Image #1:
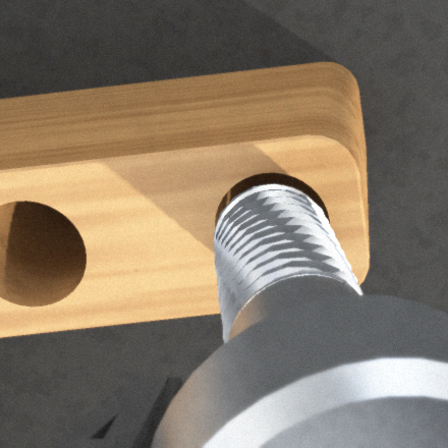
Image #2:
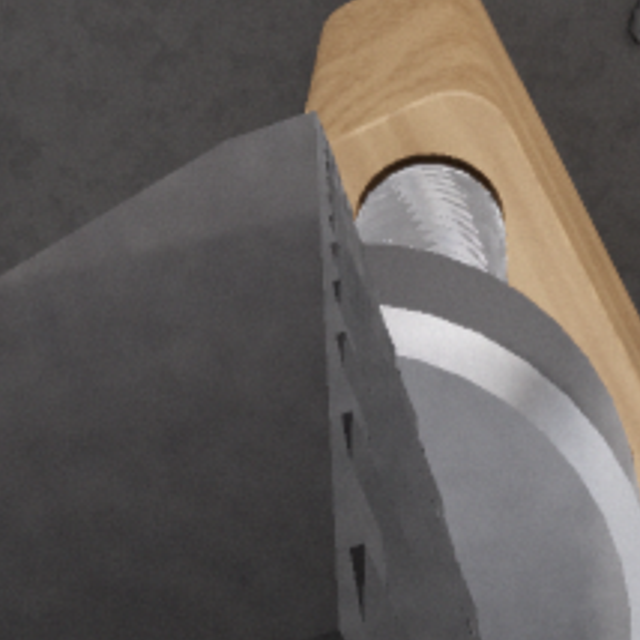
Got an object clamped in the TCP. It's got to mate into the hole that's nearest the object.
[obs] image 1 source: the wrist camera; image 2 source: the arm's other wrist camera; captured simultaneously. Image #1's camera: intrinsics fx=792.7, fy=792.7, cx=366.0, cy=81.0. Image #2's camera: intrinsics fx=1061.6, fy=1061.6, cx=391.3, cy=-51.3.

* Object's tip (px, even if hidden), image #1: (270, 236)
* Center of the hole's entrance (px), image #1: (272, 227)
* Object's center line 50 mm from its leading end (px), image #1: (322, 406)
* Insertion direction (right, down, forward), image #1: [-0.01, -0.23, 0.97]
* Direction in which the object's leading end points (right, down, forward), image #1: [-0.23, -0.20, 0.95]
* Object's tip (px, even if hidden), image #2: (431, 235)
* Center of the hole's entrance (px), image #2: (429, 222)
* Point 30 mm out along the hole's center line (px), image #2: (438, 361)
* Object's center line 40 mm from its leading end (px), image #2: (403, 369)
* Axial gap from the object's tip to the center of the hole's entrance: 3 mm
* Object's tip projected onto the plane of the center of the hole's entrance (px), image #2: (430, 222)
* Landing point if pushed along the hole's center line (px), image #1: (272, 228)

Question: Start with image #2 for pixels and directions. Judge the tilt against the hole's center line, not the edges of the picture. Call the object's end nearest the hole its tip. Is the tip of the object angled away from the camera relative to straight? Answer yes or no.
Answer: yes

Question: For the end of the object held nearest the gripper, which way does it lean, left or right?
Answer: left

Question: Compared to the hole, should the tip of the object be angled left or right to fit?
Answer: Left.

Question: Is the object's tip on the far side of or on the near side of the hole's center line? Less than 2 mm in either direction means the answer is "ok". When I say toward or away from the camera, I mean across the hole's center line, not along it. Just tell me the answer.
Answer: ok

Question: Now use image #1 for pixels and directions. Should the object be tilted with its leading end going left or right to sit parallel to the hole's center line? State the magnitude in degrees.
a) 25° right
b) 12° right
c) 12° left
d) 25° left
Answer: b

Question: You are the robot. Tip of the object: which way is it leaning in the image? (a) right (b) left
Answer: b
